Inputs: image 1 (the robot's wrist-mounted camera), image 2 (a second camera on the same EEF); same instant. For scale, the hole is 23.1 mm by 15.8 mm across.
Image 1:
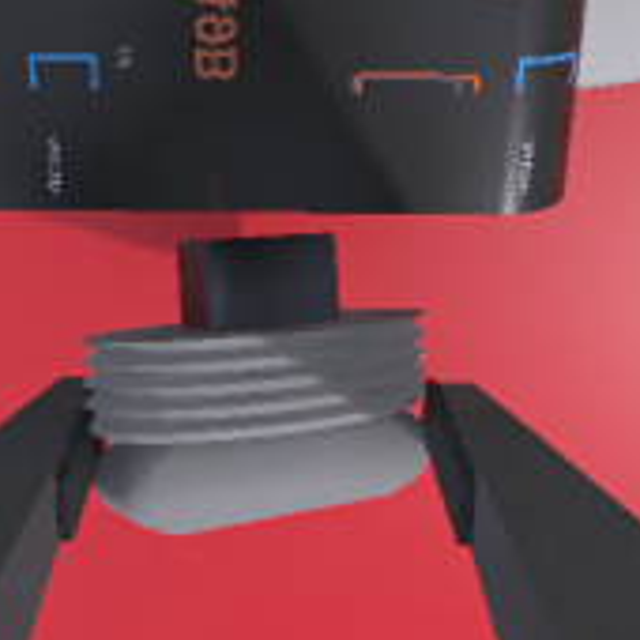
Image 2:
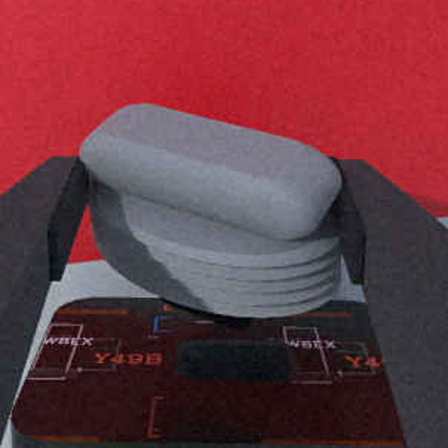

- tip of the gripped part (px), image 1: (255, 236)
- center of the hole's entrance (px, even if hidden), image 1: (223, 135)
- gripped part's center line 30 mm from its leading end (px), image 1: (267, 449)
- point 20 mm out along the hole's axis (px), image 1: (224, 269)
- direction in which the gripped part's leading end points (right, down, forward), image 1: [-0.06, -1.00, -0.02]
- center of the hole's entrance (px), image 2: (235, 358)
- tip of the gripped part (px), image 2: (214, 295)
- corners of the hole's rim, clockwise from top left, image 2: (180, 340), (288, 342), (296, 379), (177, 377)
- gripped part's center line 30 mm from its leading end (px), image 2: (205, 173)
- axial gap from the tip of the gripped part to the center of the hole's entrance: 14.1 mm
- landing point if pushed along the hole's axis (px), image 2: (213, 362)
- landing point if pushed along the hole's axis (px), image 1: (256, 138)
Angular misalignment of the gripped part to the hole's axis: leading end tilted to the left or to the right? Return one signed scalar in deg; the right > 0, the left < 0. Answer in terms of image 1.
-3
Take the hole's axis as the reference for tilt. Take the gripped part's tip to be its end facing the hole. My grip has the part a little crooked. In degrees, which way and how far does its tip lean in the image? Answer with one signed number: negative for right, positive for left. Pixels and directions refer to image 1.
3°
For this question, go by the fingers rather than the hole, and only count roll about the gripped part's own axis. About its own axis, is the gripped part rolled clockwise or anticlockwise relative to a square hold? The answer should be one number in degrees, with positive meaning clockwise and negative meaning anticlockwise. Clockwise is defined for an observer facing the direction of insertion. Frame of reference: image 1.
28
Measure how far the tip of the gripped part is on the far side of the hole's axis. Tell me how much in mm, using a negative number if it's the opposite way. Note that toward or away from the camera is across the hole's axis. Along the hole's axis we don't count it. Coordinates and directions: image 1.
-1.8
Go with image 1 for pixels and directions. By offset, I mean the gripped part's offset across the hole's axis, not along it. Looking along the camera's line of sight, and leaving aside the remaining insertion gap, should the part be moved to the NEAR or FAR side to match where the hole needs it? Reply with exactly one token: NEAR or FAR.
FAR
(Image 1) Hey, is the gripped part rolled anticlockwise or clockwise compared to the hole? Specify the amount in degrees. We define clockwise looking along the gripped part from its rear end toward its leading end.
clockwise, 29 deg
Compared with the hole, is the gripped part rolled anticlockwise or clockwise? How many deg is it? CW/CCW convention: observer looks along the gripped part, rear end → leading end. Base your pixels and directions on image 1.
clockwise, 29 deg
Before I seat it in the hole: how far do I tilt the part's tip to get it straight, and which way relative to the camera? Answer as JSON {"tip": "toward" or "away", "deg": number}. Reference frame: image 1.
{"tip": "toward", "deg": 22}
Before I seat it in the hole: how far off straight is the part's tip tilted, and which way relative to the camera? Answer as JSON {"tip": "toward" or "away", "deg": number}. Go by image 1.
{"tip": "away", "deg": 22}
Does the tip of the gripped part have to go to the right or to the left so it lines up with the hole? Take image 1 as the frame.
left
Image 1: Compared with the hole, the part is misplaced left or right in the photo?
Right
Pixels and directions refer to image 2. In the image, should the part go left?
No
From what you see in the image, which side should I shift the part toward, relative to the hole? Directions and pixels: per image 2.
The right
